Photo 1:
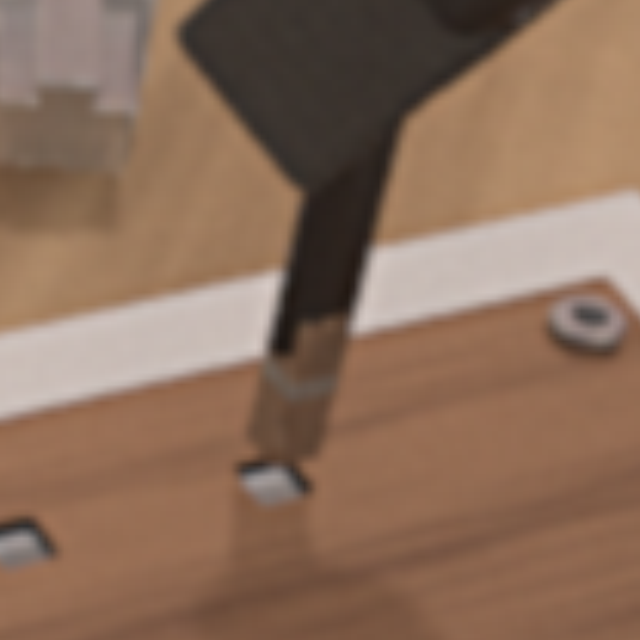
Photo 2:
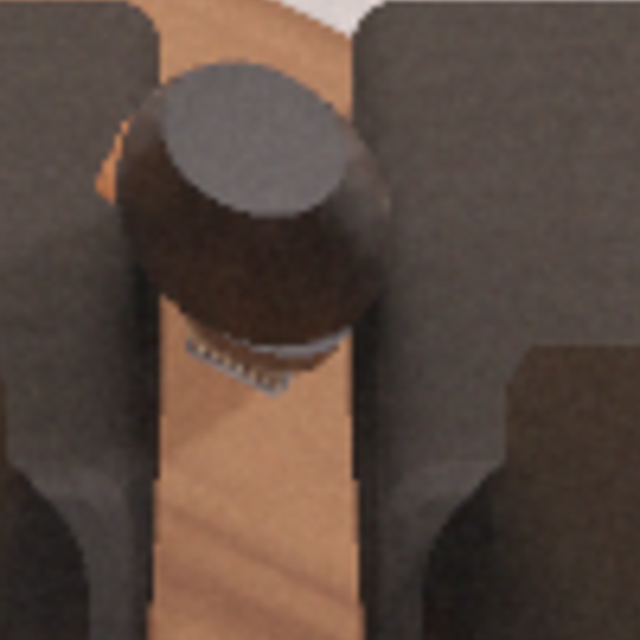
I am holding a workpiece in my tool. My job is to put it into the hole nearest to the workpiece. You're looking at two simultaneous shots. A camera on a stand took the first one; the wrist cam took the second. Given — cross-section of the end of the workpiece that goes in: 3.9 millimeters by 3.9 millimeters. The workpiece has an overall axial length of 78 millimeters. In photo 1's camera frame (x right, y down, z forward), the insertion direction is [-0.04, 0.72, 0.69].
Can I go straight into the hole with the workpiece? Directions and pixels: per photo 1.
Yes. It's lined up and straight, so slide it straight in.
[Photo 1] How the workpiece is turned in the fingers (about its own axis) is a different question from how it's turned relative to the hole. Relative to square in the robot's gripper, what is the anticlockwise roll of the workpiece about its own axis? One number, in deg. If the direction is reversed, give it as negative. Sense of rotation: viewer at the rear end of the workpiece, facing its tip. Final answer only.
-26
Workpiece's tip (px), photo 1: (282, 446)
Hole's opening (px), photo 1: (274, 478)
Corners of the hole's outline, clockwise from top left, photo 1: (230, 465), (285, 451), (318, 491), (262, 505)
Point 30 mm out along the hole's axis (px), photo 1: (361, 114)
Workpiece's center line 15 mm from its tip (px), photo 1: (325, 271)
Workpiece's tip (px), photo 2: (255, 324)
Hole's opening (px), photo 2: (255, 326)
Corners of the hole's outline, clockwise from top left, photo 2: (230, 251), (330, 300), (280, 401), (180, 351)
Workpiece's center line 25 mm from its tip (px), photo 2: (255, 294)
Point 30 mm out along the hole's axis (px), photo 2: (255, 286)
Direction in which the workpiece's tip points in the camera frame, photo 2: [0.00, 0.11, 0.99]
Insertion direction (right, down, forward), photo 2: [0.00, 0.12, 0.99]
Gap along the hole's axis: 2.9 mm
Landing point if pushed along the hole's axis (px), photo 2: (255, 327)
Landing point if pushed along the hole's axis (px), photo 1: (274, 478)
